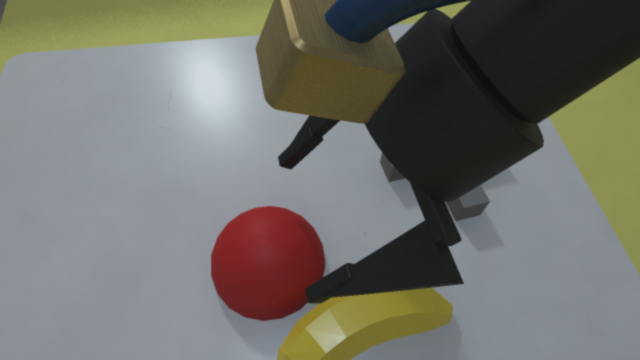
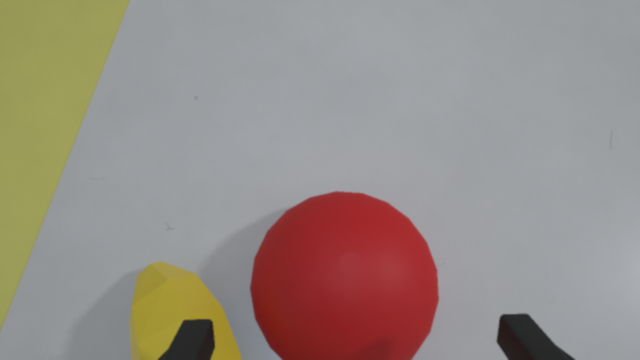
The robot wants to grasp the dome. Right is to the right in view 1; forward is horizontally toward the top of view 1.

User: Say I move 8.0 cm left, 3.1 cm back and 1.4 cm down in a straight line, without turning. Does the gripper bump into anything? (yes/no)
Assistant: no
